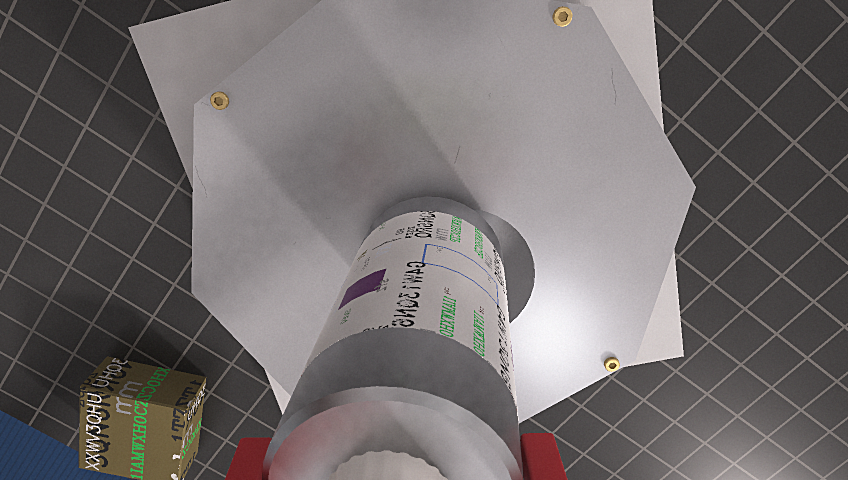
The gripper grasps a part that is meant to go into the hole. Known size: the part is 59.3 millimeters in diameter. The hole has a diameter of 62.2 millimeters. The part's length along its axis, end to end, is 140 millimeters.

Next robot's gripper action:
Tilt the part's tail end 3° right, pivoting on its leading end. Shift the part 1.23 cm right and 0.78 cm away from the camera. Then push it straight in.
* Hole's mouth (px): (461, 277)
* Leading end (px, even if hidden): (431, 262)
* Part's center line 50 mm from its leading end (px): (421, 323)
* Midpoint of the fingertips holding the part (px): (397, 446)
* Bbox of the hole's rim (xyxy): [388, 208, 534, 340]
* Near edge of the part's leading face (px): (429, 199)
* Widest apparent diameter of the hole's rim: 147 px
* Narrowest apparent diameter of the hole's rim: 131 px
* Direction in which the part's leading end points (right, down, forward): [0.08, -0.38, 0.92]
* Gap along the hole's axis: 0.17 cm
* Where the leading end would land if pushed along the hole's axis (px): (431, 261)
